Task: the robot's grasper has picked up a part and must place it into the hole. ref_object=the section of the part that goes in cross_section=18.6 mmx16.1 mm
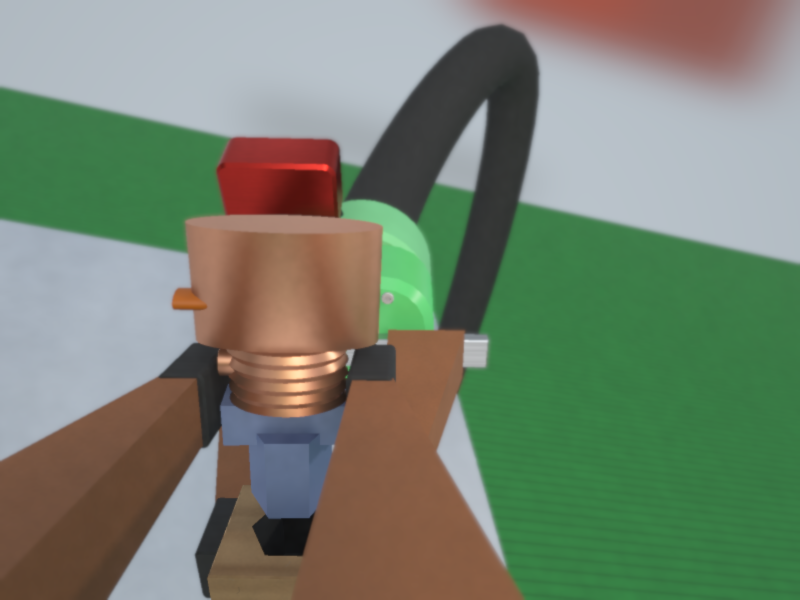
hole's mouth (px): (294, 526)
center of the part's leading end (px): (291, 494)
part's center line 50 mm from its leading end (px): (287, 299)
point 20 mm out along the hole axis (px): (288, 457)
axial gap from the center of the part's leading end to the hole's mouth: 6.7 mm
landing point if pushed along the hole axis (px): (293, 516)
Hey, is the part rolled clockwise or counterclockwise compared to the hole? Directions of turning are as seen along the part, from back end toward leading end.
counterclockwise
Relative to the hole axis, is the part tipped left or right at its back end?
right
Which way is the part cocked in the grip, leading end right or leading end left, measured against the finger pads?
left
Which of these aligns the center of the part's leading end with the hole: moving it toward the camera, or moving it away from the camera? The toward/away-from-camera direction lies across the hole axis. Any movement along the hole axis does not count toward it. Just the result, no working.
toward
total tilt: 3 deg
